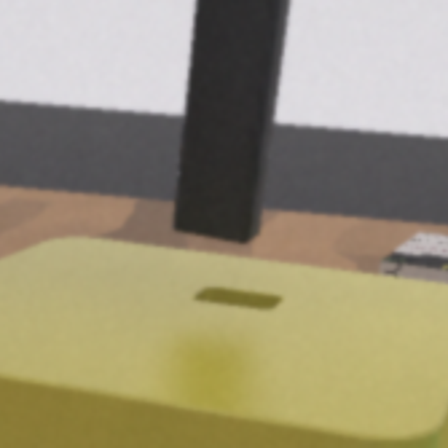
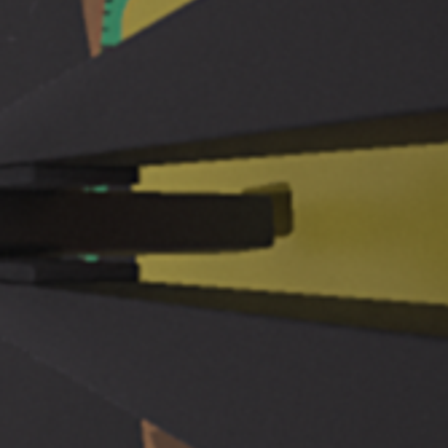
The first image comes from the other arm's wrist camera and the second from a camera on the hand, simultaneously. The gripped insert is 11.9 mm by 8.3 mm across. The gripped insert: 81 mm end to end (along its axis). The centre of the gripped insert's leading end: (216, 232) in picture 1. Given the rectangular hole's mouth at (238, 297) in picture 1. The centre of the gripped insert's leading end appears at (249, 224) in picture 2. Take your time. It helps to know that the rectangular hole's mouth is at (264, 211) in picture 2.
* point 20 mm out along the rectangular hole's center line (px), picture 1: (246, 159)
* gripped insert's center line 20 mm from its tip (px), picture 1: (232, 92)
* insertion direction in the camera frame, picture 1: [-0.06, 0.92, 0.38]
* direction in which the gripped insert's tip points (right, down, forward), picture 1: [-0.12, 0.91, 0.40]
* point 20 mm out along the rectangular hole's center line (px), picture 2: (175, 209)
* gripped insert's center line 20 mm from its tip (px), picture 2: (147, 224)
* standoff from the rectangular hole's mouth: 9 mm
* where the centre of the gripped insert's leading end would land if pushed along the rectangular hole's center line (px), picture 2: (286, 224)
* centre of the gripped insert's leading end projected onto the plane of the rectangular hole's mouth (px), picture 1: (213, 289)
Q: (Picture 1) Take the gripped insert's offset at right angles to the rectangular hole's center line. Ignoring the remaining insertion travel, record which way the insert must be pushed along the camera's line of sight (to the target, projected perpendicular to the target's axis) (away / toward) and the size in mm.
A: Toward, 4 mm
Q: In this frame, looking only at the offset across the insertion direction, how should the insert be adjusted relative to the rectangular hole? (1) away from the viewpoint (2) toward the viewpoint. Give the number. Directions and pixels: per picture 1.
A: 2
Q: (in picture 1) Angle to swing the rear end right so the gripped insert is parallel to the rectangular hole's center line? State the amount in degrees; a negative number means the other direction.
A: -4
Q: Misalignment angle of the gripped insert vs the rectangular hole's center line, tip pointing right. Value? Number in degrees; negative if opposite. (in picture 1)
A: -4
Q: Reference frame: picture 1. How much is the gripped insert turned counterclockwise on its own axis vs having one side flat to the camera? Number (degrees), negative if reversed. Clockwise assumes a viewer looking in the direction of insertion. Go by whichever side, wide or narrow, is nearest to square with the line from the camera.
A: -16
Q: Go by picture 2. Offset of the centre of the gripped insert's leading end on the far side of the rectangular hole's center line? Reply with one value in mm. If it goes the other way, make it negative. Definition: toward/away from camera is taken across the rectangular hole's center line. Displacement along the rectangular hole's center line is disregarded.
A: -5
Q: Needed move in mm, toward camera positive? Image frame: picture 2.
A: -5 mm
